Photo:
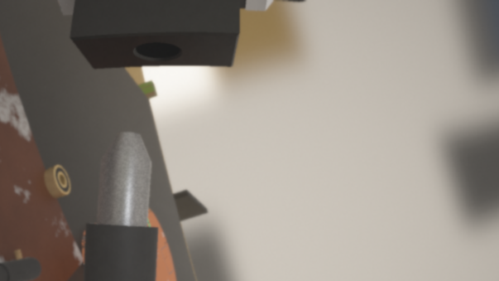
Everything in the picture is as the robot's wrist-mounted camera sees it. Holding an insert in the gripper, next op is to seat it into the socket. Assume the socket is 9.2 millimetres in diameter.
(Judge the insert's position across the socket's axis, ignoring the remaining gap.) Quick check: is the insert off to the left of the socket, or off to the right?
It's off to the left.

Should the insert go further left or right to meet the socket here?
right

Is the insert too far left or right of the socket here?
left

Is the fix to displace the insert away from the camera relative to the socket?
Yes

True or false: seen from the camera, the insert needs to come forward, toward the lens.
False

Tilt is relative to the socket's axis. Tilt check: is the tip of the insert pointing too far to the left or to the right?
right
